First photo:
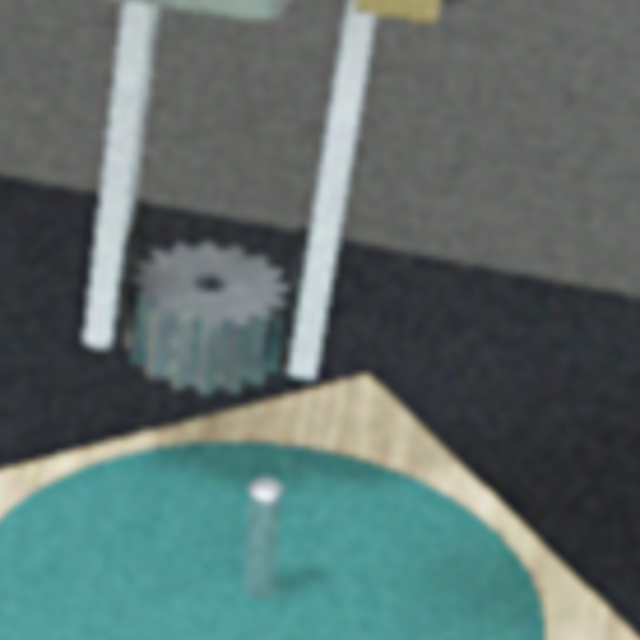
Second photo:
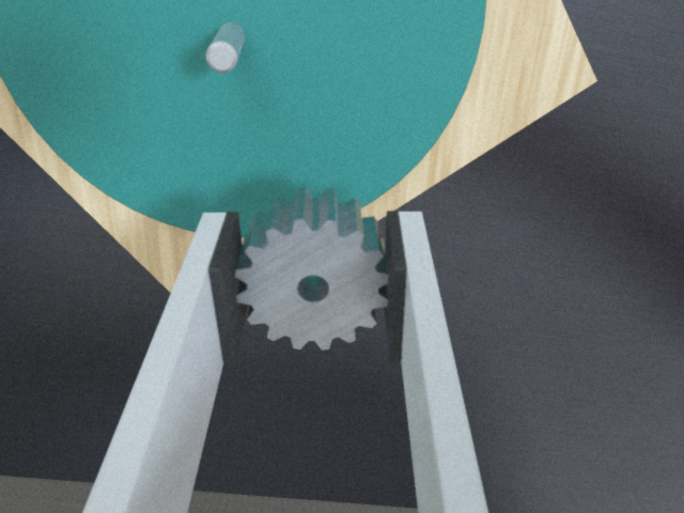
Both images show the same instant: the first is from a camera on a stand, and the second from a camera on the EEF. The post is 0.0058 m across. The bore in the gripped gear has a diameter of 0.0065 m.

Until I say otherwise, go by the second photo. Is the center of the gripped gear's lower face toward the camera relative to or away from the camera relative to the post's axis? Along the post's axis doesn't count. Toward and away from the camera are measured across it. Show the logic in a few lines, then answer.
The second photo: leading end at x=314, y=251, post at x=221, y=58
The first photo: leading end at x=203, y=349, post at x=266, y=485
Let g be the gap along the axis, d the offset away from the second photo's camera, and s the offset to the right in the second photo
s ≈ 21.9 mm
In the second photo it looks 27.2 mm out along the axis: 0.23 g + 0.9 d - 0.38 s = 27.2
In the first photo it looks 26.3 mm out along the axis: 0.82 g + 0.56 d + 0.11 s = 26.3
Solving: g = 2.6 mm, d = 38.8 mm
So: away
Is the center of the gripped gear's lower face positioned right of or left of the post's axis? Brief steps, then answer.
Leading end at x=314, y=251, post at x=221, y=58
Gap along the axis ≈ 2.4 mm
Pushed straight on, it lands at x=314, y=246
Its miss has a component of 105.7 px right
Scale that way ≈ 4.83 px/mm
Offset = 105.7 / 4.83 = 21.9 mm
So: right
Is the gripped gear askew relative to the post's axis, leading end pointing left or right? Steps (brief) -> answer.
Leading end at x=314, y=251
10 mm back along its center line: x=313, y=275
If it were straight, that would be at x=316, y=274
The difference has a component of 2.4 px left
At about 4.77 px/mm, that's 2.4 / 4.77 = 0.5 mm
Its back end leans asin(0.5 / 10) = 3° that way, so its leading end points right
So: right
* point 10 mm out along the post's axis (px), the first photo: x=269, y=441
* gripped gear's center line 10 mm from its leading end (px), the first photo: x=208, y=306
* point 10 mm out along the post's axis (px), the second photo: x=215, y=70
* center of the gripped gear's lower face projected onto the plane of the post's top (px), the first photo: x=203, y=359
